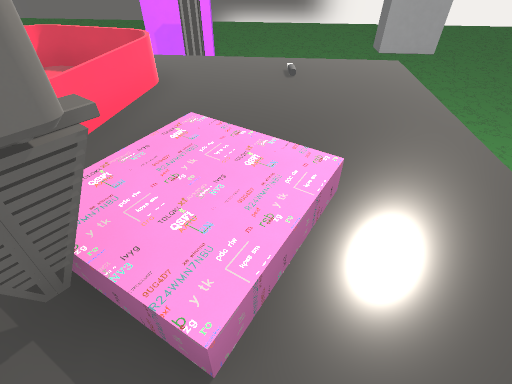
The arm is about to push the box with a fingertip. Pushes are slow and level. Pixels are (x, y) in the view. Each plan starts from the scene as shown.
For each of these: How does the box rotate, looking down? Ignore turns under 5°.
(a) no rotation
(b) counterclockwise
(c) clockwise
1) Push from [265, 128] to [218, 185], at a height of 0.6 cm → a
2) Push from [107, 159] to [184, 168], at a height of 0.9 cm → c
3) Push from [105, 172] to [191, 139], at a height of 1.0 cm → c
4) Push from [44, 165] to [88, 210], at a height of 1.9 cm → b
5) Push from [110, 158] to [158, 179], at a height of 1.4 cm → a
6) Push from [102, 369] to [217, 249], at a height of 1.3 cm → b
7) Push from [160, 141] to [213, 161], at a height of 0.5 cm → c
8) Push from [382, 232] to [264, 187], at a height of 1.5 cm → b
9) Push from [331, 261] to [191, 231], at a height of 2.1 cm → c
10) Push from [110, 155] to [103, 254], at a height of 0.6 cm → b
